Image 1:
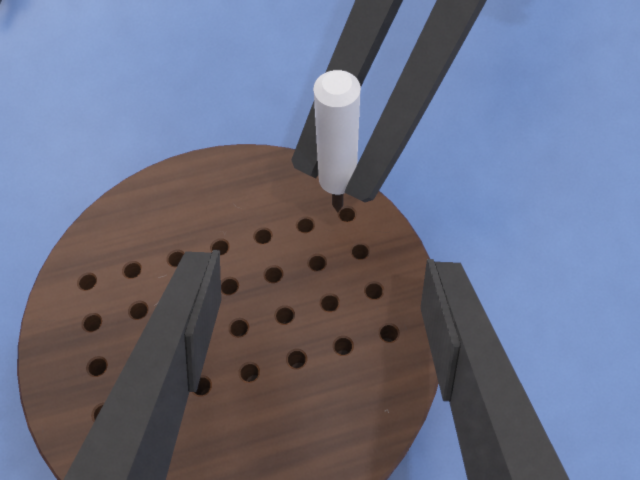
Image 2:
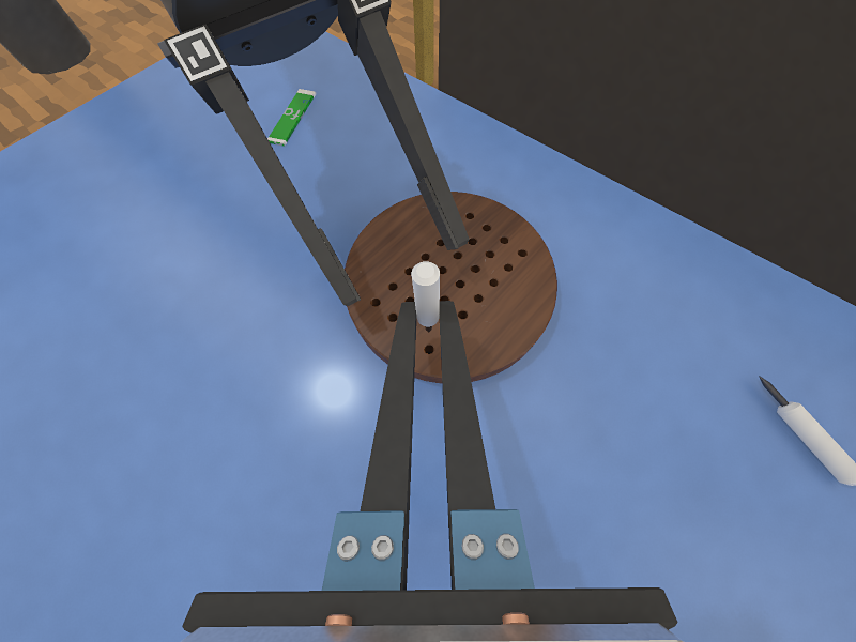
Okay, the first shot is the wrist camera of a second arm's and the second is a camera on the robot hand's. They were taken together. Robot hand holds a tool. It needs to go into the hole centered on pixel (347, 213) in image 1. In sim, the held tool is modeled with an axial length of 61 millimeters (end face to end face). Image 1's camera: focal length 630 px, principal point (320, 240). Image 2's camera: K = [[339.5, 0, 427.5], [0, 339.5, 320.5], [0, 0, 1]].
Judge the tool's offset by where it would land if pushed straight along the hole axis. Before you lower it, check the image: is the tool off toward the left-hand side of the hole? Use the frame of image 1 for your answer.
Yes
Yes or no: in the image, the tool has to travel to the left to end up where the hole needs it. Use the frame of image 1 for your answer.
No
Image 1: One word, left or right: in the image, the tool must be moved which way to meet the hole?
right
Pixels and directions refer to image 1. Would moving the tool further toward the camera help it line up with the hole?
No
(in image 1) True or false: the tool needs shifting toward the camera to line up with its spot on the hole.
False
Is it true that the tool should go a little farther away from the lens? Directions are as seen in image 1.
Yes
